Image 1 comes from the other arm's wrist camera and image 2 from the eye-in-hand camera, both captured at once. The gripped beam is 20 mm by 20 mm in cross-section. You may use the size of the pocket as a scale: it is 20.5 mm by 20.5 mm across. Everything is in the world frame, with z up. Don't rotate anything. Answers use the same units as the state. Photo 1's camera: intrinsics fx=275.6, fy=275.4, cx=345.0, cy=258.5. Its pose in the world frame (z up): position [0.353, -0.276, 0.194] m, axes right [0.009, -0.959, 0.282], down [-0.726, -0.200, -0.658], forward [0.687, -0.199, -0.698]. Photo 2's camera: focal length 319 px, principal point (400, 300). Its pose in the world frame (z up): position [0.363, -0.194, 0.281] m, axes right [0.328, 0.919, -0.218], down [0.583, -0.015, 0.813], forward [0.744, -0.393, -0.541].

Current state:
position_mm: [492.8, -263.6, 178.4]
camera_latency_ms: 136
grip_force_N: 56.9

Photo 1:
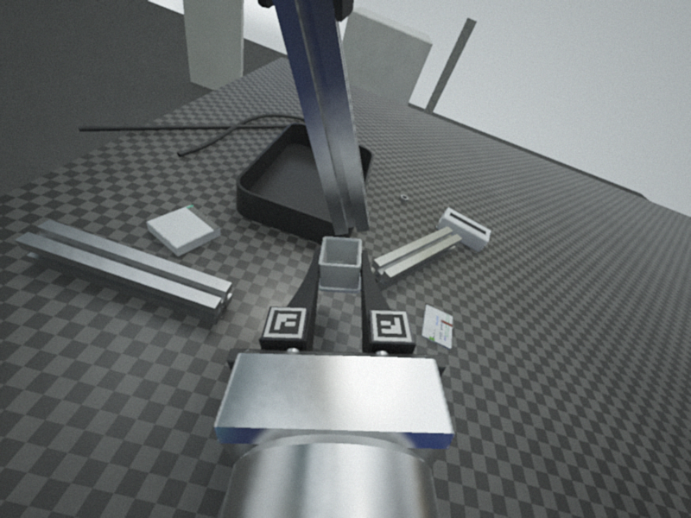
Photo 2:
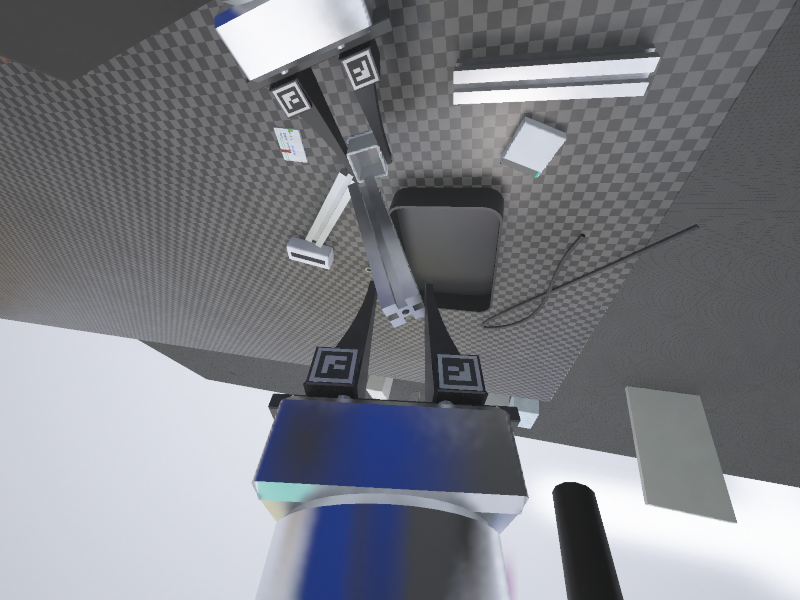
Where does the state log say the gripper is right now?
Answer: [492.8, -263.6, 178.4]
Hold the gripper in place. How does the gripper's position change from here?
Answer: [0.0, 0.0, 0.0]
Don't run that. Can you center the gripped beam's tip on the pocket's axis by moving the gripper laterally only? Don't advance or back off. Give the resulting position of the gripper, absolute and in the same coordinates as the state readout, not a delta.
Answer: [480.7, -257.4, 176.8]
